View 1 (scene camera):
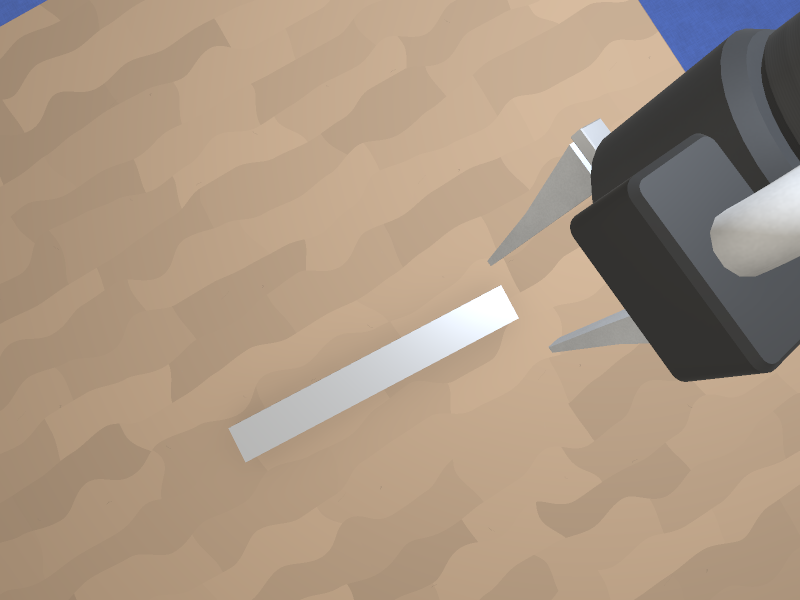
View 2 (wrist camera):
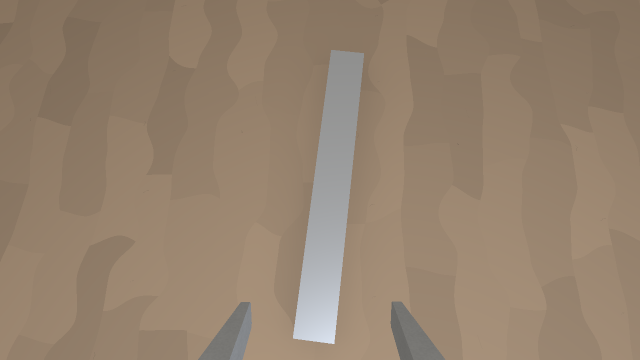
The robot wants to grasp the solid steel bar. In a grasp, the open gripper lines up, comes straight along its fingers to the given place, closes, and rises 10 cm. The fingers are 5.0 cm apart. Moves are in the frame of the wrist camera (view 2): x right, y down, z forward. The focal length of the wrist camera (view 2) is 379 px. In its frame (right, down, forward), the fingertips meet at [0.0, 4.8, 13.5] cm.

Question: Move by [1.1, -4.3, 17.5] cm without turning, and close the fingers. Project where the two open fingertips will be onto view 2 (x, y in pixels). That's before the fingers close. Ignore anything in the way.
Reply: [303, 185] and [364, 185]

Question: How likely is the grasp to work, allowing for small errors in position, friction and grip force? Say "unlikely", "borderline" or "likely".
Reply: likely

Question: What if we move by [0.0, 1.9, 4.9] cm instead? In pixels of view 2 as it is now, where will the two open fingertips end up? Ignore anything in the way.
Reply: [269, 317] and [372, 316]

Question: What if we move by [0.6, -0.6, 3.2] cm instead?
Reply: [277, 274] and [390, 274]

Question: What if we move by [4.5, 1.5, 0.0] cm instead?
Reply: [375, 353] and [515, 352]

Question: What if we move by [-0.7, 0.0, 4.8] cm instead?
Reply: [254, 278] and [357, 277]

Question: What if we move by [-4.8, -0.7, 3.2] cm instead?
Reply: [156, 272] and [269, 272]

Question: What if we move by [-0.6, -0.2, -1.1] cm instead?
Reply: [228, 317] and [380, 317]
